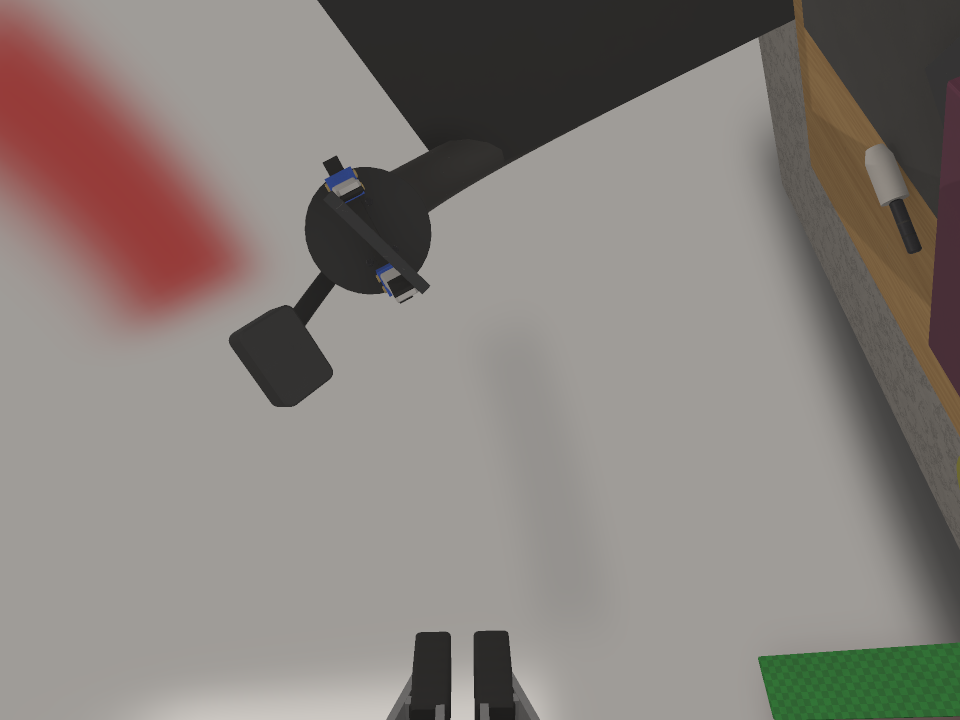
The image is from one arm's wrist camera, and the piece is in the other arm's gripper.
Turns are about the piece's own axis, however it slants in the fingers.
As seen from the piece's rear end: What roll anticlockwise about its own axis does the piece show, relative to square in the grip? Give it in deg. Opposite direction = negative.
-18
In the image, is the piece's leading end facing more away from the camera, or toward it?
toward
